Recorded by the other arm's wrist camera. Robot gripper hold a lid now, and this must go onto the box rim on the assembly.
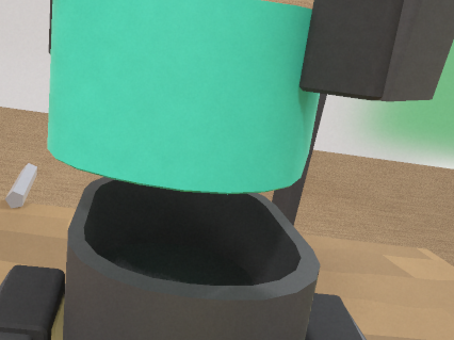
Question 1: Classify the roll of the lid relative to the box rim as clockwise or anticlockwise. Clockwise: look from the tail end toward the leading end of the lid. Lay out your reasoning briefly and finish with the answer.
Across its leading end, its midline runs from (92, 129) to (304, 165)
Matched to the box rim, that would run from (79, 136) to (298, 155)
So it's rolled about 23° clockwise
Answer: Clockwise

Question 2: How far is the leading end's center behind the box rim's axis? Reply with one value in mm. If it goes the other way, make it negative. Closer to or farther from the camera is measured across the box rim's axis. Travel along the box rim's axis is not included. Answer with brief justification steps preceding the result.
Leading end at (189, 146), box rim at (185, 215)
Gap along the axis ≈ 10.6 mm
Pushed straight on, it lands at (182, 201)
Its miss has a component of 14.1 px away from the viewer
Scale that way ≈ 1.85 px/mm
Offset = 14.1 / 1.85 = 7.6 mm
Answer: 7.6

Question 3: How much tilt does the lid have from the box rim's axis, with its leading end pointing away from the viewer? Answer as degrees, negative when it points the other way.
0

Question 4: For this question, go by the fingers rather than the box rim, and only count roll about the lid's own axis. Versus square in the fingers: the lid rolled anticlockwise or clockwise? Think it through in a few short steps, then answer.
Across its leading end, its midline runs from (92, 129) to (304, 165)
Square in the fingers, that would run from (118, 125) to (289, 174)
So it's rolled about 24° anticlockwise
Answer: Anticlockwise

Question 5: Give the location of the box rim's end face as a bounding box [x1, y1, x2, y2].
[68, 172, 318, 299]

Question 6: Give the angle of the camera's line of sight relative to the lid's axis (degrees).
78

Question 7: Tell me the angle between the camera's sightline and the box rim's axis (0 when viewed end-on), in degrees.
70
